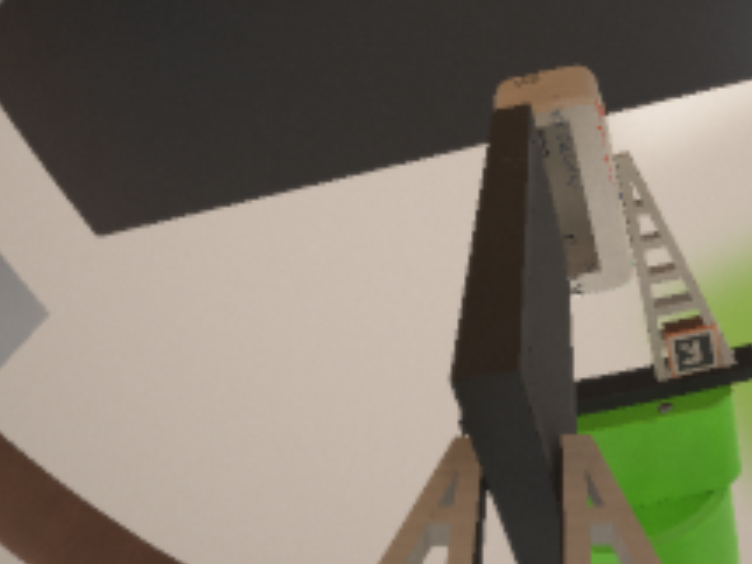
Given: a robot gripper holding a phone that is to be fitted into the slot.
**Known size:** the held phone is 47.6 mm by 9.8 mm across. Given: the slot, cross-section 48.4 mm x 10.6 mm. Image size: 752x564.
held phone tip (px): [532, 188]
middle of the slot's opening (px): [567, 202]
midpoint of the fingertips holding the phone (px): [523, 445]
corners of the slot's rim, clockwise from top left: [530, 128], [569, 120], [601, 270], [565, 277]
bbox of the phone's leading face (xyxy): [493, 102, 568, 267]
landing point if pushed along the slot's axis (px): [531, 175]

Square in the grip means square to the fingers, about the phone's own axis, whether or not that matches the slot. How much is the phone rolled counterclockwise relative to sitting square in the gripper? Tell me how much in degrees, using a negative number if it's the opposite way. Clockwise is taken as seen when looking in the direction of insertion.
11

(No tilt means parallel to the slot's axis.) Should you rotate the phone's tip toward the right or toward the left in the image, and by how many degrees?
Toward the left, 2°

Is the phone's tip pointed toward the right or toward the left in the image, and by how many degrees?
Toward the right, 2°

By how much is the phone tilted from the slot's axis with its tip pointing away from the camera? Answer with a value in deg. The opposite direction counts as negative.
2

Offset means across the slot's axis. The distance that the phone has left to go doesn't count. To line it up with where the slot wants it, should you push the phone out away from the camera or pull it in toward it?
Push out

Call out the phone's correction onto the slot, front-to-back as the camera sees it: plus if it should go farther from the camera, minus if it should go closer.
+9.4 mm
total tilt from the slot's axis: 2°
